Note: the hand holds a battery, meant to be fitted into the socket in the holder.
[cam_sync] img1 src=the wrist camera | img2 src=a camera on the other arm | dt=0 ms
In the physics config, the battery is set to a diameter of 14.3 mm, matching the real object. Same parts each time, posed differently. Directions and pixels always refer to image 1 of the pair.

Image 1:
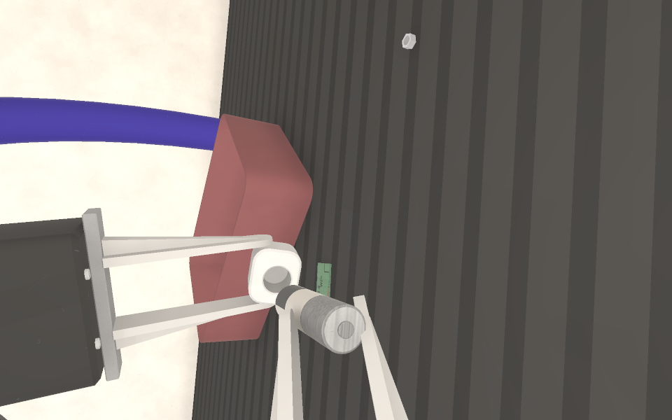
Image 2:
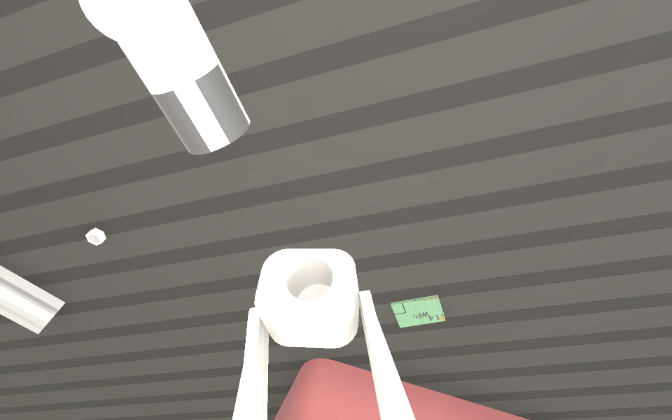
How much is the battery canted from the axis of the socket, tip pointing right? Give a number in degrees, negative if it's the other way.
-14
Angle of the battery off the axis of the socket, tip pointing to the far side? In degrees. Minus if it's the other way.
8
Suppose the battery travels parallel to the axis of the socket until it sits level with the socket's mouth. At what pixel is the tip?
(279, 263)
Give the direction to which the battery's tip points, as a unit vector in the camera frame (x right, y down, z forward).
[-0.41, 0.05, 0.91]

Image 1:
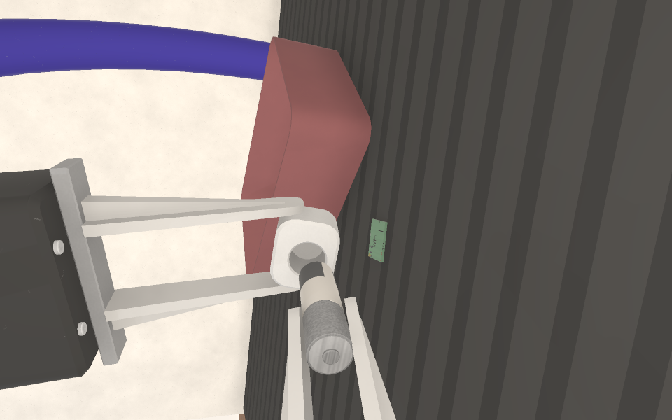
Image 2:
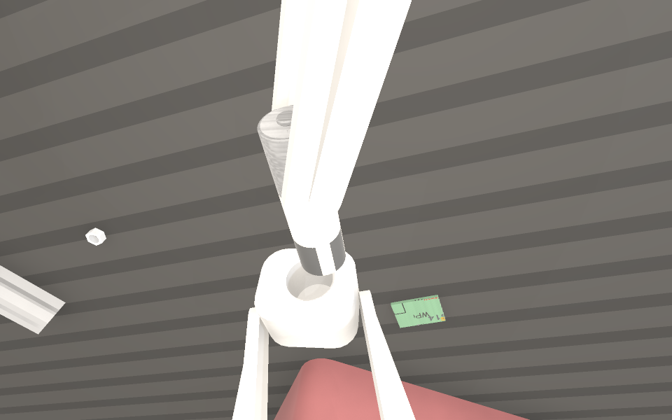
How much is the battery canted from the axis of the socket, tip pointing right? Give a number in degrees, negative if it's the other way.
-4
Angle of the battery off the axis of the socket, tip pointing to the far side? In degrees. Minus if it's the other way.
1
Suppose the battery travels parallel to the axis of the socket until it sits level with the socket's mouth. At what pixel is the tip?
(316, 272)
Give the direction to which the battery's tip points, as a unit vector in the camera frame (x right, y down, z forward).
[-0.13, -0.30, 0.94]

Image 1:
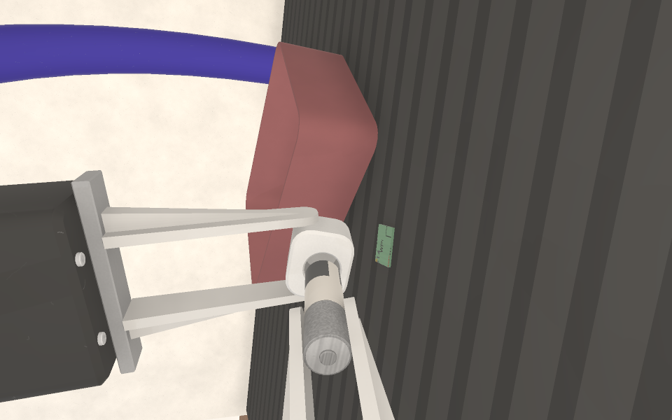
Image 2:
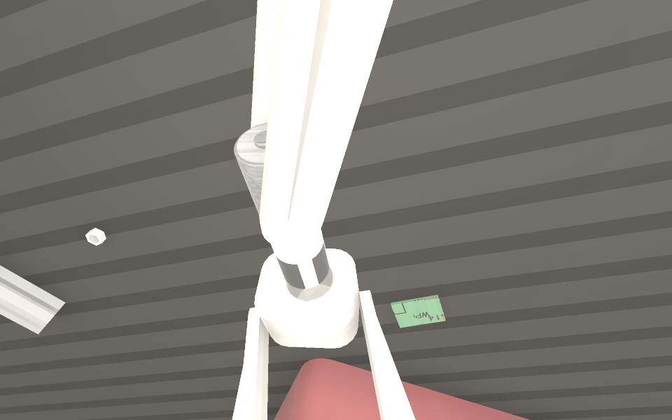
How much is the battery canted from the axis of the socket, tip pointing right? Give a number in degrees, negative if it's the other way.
0
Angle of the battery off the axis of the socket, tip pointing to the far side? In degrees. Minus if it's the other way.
0
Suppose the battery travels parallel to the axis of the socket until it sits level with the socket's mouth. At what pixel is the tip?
(322, 270)
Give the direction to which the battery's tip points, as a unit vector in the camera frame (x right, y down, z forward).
[-0.06, -0.32, 0.95]

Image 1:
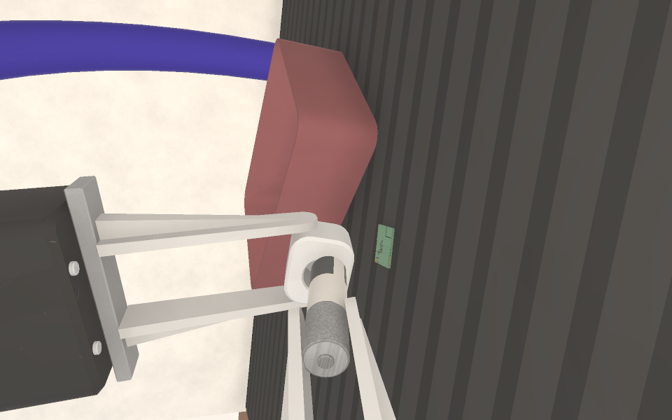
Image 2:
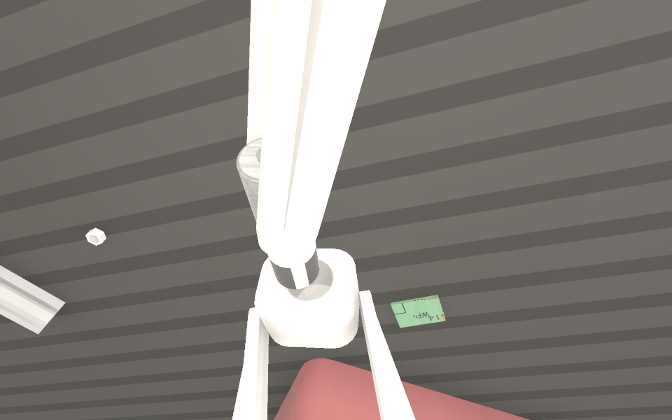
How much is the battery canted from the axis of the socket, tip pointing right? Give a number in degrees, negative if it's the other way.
4
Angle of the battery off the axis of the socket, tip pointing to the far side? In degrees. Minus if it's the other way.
-3
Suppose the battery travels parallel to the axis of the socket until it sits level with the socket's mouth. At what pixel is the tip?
(328, 269)
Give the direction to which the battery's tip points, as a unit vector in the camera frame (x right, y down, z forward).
[0.00, -0.39, 0.92]

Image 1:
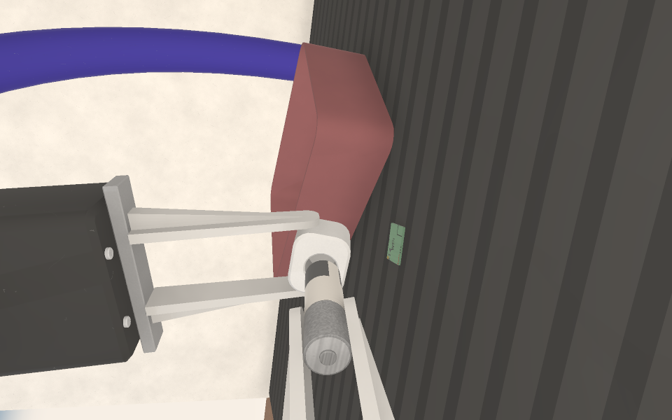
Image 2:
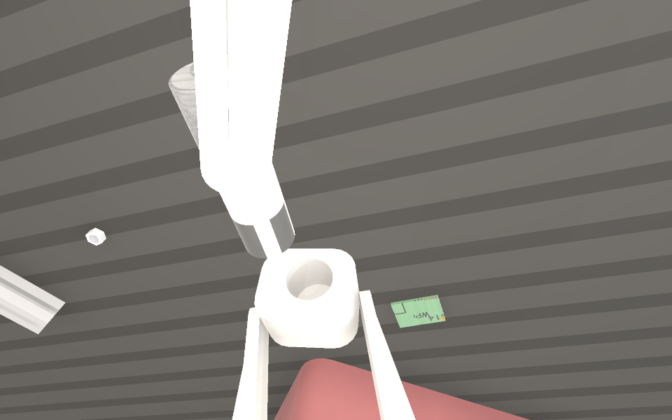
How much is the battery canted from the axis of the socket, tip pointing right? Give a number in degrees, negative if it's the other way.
-4
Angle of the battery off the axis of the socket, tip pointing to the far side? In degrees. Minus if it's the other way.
2
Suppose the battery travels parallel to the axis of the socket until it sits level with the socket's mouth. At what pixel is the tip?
(324, 254)
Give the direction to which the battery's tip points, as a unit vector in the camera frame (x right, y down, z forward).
[-0.06, -0.32, 0.95]
